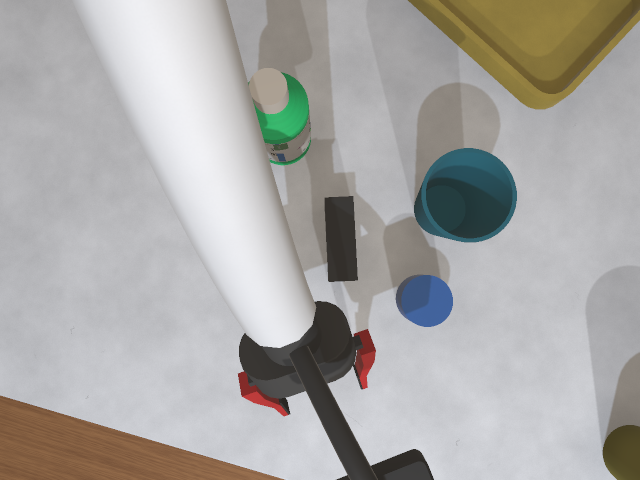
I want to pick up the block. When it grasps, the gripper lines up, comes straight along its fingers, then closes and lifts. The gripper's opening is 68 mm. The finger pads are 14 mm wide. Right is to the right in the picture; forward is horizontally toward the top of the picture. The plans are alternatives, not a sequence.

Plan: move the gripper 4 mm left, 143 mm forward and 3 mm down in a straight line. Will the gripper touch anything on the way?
Yes.

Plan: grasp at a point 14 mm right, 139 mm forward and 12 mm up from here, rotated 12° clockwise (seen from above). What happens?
The fingers miss it, and close on air.

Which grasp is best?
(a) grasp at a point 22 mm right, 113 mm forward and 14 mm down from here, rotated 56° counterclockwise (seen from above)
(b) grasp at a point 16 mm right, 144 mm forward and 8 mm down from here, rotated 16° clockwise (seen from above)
(b)
